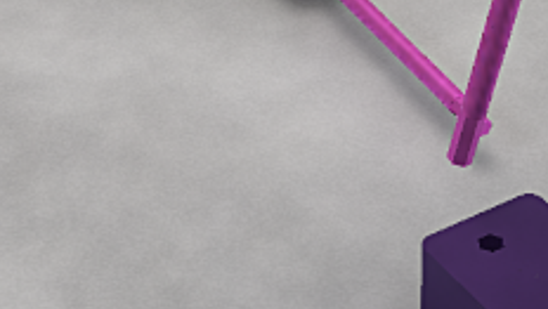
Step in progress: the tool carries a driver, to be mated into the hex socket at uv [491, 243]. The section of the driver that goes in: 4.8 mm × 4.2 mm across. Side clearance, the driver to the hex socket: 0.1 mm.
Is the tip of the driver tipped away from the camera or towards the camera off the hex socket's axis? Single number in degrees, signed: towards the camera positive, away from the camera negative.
10
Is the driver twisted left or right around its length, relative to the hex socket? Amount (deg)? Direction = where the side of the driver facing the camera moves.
Can't tell exactly from this view: somewhere between 6 deg right and 38 deg right. A closer look or another angle would help.
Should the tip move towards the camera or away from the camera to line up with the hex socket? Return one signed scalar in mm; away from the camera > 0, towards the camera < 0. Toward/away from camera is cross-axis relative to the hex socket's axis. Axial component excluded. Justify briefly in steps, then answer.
Tip at [458, 161], hex socket at [491, 243]
Gap along the axis ≈ 8.3 mm
Pushed straight in, it lands at [457, 196]
Its miss has a component of 44.7 px away from the camera
Scale that way ≈ 3.45 px/mm
Offset = 44.7 / 3.45 = 13.0 mm
Answer: -13.0
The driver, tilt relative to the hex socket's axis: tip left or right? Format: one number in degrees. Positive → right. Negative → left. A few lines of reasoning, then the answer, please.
Tip at [458, 161]
30 mm back along its center line: [503, 11]
If it were straight, that would be at [464, 20]
The difference has a component of 38.4 px right
At about 5.85 px/mm, that's 38.4 / 5.85 = 6.6 mm
Its rear end leans asin(6.6 / 30) = 13° that way, so its tip points left
Answer: -13
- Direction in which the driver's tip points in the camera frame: [-0.24, 0.79, 0.56]
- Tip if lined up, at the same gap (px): [493, 207]
